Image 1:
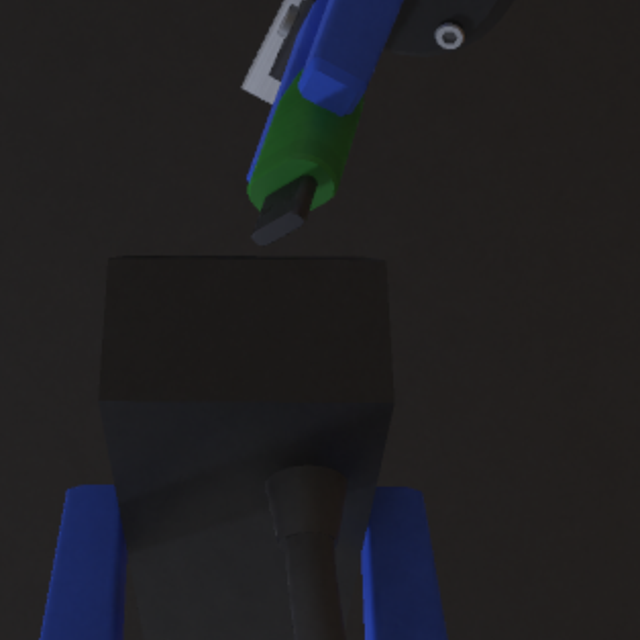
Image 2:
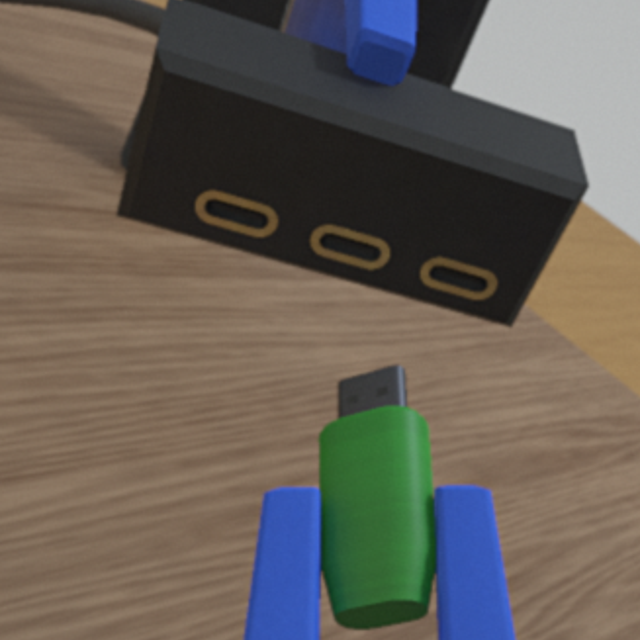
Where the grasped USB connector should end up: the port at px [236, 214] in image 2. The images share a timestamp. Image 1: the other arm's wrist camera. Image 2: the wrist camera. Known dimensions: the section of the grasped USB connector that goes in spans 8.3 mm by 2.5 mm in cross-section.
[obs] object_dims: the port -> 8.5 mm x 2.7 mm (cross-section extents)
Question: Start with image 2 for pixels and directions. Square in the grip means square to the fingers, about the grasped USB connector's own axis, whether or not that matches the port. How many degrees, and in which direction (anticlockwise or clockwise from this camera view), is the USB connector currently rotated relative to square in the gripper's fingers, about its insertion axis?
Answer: 23°, anticlockwise
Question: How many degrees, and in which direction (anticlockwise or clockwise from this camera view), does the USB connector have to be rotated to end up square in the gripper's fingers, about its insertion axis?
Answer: 23°, clockwise
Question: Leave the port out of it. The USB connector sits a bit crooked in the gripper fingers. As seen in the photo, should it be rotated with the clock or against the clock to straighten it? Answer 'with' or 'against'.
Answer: with
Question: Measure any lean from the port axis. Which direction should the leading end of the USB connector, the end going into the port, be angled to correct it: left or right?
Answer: right
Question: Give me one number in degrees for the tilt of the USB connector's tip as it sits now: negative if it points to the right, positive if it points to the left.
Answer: +3°
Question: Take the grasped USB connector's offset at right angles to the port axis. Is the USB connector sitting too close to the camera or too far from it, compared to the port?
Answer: Too far
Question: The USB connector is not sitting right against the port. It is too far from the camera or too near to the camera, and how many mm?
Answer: Too far from the camera, by 3 mm.
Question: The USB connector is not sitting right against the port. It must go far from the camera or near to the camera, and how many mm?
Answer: Near to the camera, by 3 mm.
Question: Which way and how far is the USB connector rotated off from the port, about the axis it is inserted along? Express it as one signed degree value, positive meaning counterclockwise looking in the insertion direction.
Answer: +44°
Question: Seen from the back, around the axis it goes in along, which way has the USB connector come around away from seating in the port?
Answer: Counterclockwise
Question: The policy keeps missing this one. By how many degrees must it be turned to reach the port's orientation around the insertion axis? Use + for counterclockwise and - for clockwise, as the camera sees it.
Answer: -44°
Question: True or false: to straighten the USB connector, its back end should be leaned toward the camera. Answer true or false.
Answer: true
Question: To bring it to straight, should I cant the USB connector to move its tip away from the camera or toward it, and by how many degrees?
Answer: Tip away from the camera, 15°
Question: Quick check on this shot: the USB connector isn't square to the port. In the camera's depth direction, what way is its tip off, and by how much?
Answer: Toward the camera, 15°
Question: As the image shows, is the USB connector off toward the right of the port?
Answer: Yes
